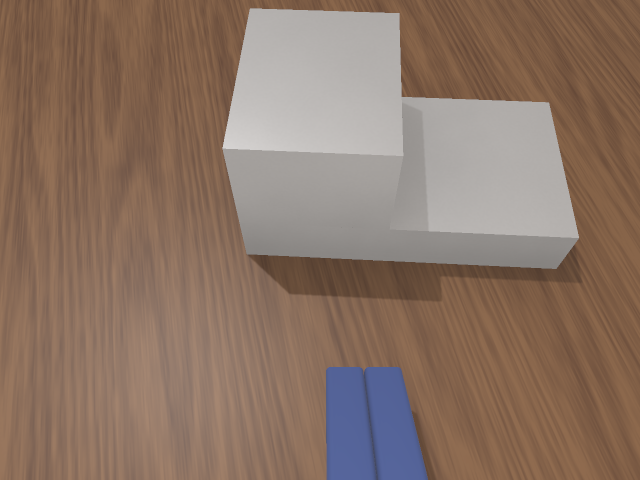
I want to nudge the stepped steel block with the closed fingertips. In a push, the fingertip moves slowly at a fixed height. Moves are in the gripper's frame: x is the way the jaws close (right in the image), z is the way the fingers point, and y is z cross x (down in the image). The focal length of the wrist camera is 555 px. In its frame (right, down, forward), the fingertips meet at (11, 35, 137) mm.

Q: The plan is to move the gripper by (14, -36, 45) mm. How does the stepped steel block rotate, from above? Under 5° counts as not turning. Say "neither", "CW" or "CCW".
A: CCW

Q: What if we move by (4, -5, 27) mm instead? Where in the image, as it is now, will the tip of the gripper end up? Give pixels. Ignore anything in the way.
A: (370, 313)

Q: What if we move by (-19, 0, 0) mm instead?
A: (287, 383)
